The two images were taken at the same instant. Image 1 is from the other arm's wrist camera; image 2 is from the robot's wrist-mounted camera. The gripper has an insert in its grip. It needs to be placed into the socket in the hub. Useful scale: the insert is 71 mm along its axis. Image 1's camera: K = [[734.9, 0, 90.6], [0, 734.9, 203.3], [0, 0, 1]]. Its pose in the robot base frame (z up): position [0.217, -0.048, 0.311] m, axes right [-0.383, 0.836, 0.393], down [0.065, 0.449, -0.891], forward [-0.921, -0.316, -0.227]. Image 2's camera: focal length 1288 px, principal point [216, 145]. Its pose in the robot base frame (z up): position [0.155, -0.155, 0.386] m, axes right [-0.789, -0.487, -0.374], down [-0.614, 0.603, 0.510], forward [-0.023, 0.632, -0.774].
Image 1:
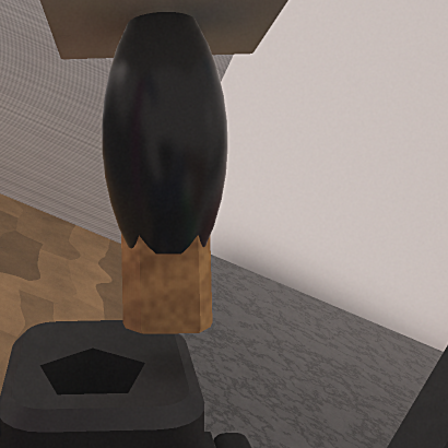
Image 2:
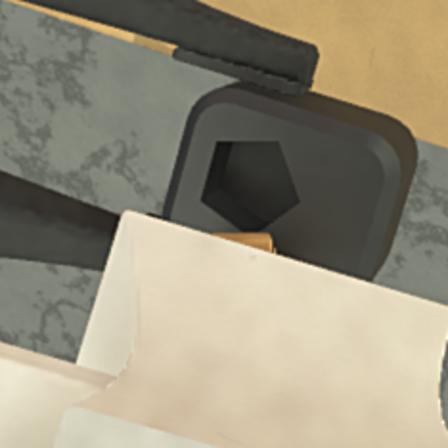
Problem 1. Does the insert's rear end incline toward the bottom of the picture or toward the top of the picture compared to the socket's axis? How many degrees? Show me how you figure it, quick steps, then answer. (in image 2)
Tip at [241, 268]
30 mm back along its center line: [244, 379]
If it were straight, that would be at [150, 347]
The difference has a component of 27.9 px toward the bottom of the picture
At about 11.25 px/mm, that's 27.9 / 11.25 = 2.5 mm
Its rear end leans asin(2.5 / 30) = 5° that way, so its tip points toward the top of the picture
Answer: Down, 5°
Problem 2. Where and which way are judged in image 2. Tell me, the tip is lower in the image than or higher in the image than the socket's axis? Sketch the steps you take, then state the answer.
Tip at [241, 268], socket at [248, 184]
Gap along the axis ≈ 3.6 mm
Pushed straight in, it lands at [249, 261]
Its miss has a component of 76.4 px toward the bottom of the picture
Scale that way ≈ 8.87 px/mm
Offset = 76.4 / 8.87 = 8.6 mm
Answer: Lower
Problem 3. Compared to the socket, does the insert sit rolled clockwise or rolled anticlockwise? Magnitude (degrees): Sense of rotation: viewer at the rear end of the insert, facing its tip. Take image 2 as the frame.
Clockwise, 2°
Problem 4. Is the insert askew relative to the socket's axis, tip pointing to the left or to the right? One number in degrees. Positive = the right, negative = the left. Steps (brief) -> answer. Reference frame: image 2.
Tip at [241, 268]
30 mm back along its center line: [244, 379]
If it were straight, that would be at [150, 347]
The difference has a component of 90.5 px to the right
At about 11.23 px/mm, that's 90.5 / 11.23 = 8.1 mm
Its rear end leans asin(8.1 / 30) = 16° that way, so its tip points to the left
Answer: -16
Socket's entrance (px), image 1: [92, 371]
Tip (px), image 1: [168, 329]
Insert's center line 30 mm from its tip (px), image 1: [162, 53]
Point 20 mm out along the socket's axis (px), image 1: [87, 186]
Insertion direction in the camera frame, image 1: [0.03, 0.97, 0.23]
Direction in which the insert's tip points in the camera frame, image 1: [0.02, 1.00, -0.05]
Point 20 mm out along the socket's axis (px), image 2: [195, 219]
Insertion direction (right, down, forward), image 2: [0.28, -0.13, 0.95]
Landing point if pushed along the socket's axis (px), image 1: [168, 359]
